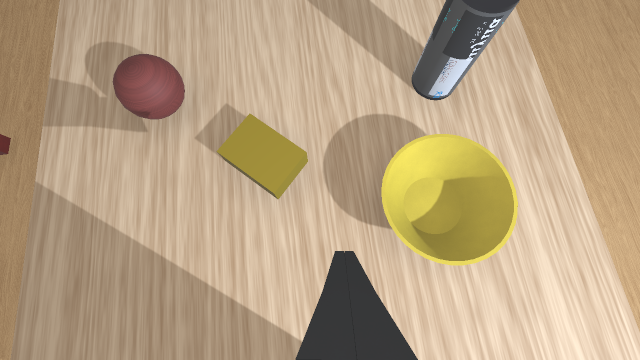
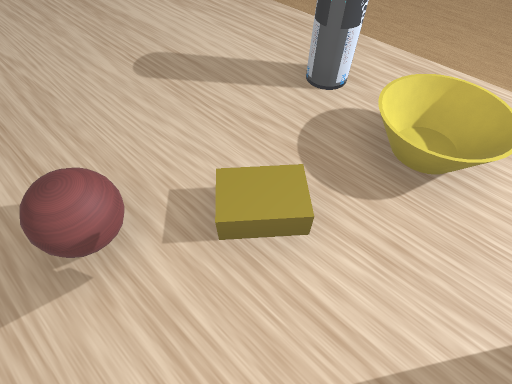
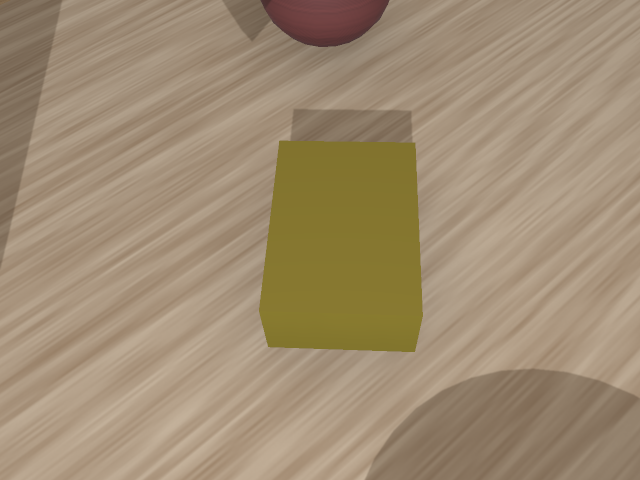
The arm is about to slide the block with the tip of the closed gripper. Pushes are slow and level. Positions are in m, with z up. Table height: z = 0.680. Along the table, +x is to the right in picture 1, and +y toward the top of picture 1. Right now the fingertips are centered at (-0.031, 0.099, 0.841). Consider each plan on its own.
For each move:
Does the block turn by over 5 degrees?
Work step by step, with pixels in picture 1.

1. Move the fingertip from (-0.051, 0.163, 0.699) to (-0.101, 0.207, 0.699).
Center of mass: (264, 156)
Path: (314, 198) to (268, 158)
Looking along the push, its line passes 0.001 m right of the center of mass.
That leaves almost no lever to turn it.
Answer: No

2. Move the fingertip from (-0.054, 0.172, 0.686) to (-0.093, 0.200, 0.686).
Center of mass: (264, 156)
Path: (312, 192) to (277, 168)
The line of the push goes through the center of mass.
That leaves almost no lever to turn it.
Answer: No
